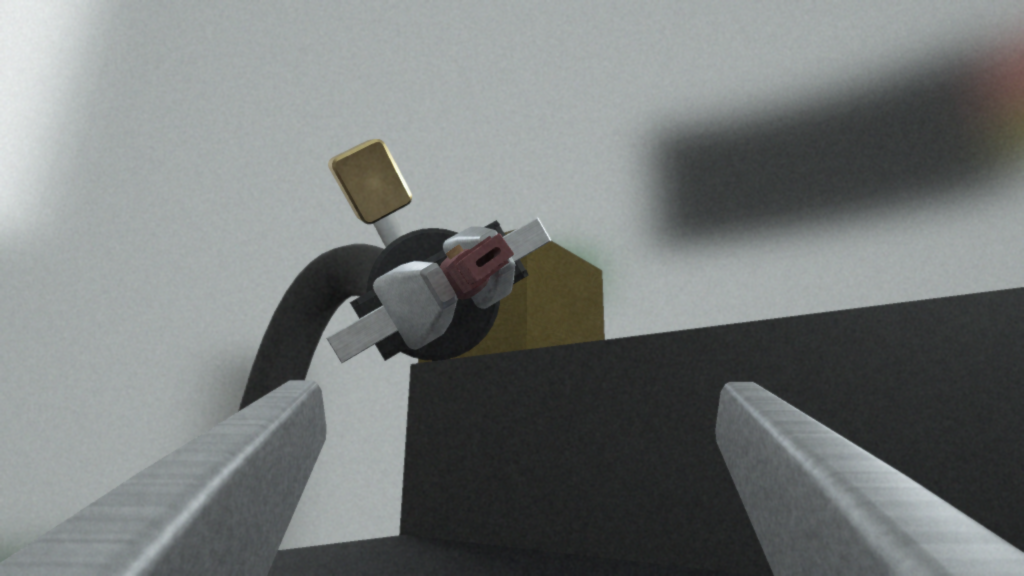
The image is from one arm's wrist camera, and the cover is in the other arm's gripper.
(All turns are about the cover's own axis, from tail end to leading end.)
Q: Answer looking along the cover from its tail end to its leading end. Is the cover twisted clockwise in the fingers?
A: Yes
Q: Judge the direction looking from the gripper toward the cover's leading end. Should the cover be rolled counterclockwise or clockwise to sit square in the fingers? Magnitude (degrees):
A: Counterclockwise, 5.4 deg
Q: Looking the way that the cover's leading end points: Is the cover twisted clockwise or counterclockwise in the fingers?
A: Clockwise
